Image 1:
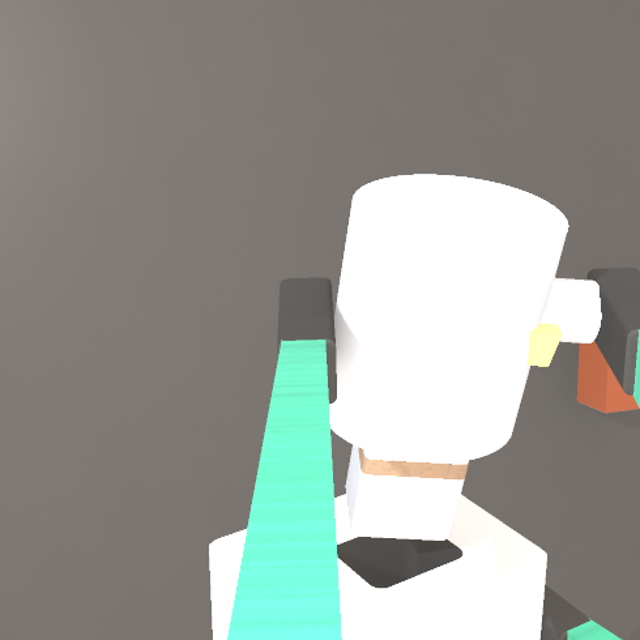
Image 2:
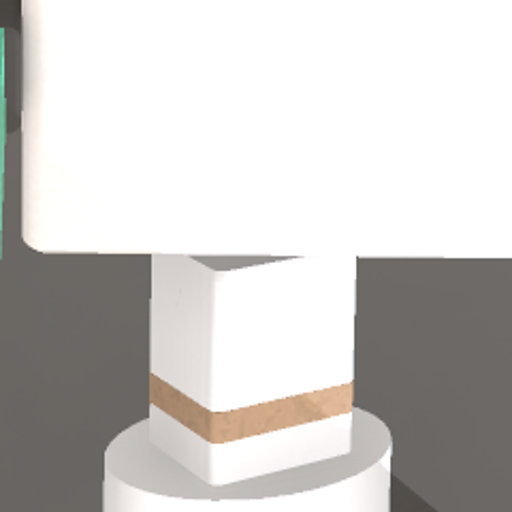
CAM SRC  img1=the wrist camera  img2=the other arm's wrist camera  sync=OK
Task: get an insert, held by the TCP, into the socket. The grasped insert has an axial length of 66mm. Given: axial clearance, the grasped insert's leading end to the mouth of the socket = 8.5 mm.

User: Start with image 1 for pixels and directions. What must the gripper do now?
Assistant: Swing the insert's tail end 8° to the left and 11° further from the camera, pivoting on its leading end. Turn it 30° anticlockwise, as seen from its tail end. Then push it straight in.
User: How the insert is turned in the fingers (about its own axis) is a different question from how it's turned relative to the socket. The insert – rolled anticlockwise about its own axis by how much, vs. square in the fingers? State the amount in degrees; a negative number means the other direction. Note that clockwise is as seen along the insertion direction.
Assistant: 2
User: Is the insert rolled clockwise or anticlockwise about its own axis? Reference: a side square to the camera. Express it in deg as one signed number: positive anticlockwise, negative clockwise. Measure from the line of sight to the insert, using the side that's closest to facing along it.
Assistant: 15
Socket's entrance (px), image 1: (397, 551)
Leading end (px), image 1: (396, 513)
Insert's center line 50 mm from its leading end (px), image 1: (442, 295)
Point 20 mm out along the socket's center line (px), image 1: (399, 461)
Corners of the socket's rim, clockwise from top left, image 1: (327, 548), (415, 515), (468, 554), (377, 591)
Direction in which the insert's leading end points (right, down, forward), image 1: [-0.10, 0.83, 0.55]
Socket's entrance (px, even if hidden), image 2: (254, 176)
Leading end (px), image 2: (253, 241)
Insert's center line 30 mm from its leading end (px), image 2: (248, 493)
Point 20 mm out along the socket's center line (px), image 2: (247, 330)
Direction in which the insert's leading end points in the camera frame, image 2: [0.00, -0.98, -0.18]
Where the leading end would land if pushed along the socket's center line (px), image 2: (256, 175)
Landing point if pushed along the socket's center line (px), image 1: (395, 551)
